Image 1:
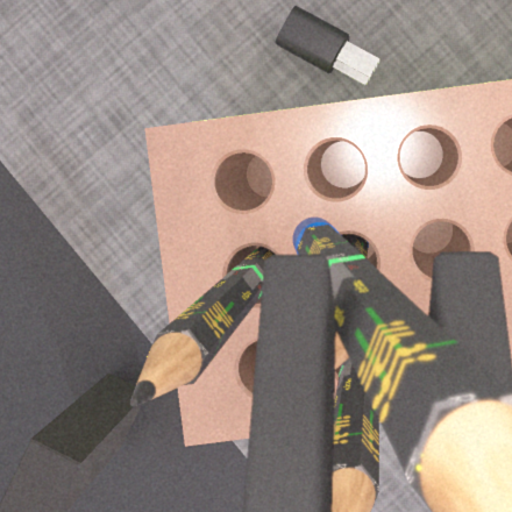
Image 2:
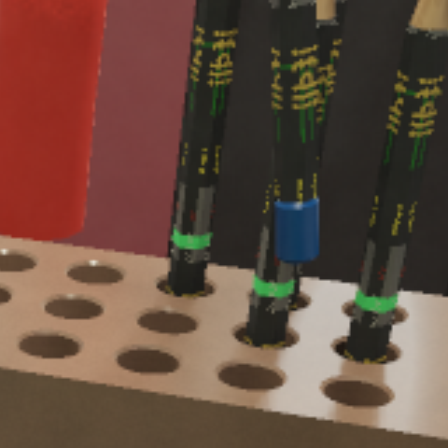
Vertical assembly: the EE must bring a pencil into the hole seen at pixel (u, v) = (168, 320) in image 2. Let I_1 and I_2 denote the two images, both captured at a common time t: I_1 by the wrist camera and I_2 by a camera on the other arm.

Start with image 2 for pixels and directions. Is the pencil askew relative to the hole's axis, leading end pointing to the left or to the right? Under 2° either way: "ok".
Right
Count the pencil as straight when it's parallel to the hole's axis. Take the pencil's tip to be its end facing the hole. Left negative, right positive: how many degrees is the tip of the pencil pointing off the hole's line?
10°
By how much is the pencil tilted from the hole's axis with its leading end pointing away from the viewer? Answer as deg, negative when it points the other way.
-2
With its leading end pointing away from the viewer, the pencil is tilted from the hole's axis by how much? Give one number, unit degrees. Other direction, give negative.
-2
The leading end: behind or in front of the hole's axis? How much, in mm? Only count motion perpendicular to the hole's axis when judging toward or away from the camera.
11.8 mm in front
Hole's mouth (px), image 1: (441, 251)
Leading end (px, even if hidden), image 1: (313, 238)
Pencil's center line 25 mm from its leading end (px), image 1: (326, 255)
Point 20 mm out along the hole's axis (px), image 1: (450, 265)
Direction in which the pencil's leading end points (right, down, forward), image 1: [-0.15, 0.02, 0.99]
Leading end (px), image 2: (298, 258)
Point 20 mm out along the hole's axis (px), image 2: (178, 233)
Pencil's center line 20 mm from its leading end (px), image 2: (296, 160)
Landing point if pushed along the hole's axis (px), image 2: (282, 354)
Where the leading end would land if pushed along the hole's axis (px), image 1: (322, 226)
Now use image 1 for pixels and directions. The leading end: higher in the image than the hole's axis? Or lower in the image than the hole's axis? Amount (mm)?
5.5 mm higher
